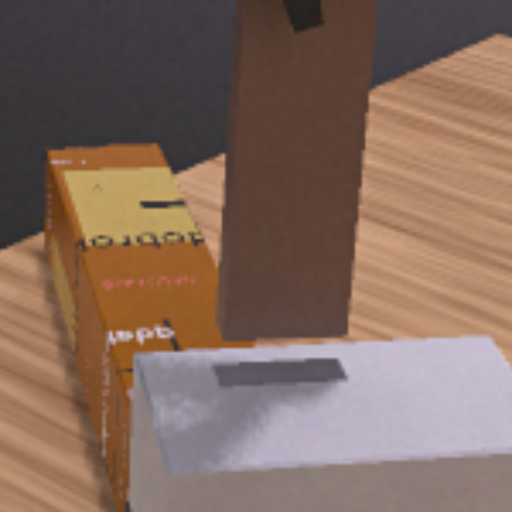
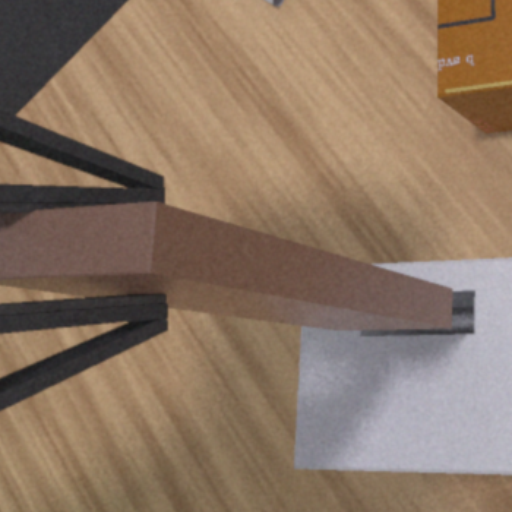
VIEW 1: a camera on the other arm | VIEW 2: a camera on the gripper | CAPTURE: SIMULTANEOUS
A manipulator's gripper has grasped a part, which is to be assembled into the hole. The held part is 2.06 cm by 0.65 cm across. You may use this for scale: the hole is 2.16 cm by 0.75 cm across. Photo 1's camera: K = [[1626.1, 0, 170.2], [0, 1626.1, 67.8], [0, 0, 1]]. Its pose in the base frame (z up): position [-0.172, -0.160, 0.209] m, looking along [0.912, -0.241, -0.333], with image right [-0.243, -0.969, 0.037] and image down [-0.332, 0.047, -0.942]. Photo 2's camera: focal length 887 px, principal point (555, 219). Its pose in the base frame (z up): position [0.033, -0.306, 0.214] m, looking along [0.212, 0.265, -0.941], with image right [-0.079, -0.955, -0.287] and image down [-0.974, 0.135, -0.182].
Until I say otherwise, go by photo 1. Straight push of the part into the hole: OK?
Yes. It's lined up and straight, so guide it straight in.
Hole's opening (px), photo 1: (279, 372)
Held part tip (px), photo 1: (280, 330)
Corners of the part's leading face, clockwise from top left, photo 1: (215, 323), (336, 318), (347, 337), (223, 342)
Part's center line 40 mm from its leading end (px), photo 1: (298, 101)
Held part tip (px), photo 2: (394, 309)
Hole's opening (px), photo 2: (416, 313)
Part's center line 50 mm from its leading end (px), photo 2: (195, 269)
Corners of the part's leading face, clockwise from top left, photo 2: (339, 292), (453, 288), (452, 328), (338, 330)
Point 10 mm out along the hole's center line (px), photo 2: (390, 308)
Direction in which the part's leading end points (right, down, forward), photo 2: [0.28, 0.19, 0.94]
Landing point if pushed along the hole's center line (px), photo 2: (415, 313)
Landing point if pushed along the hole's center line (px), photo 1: (278, 372)

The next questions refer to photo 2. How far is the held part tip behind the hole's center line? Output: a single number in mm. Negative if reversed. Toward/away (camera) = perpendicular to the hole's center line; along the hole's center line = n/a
0
